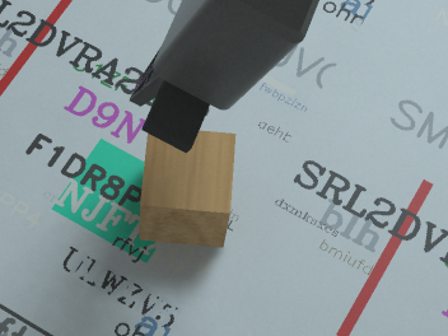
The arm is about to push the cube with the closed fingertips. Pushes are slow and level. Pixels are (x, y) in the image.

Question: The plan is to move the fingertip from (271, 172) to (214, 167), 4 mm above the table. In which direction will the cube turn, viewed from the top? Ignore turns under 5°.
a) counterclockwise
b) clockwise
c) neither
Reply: a
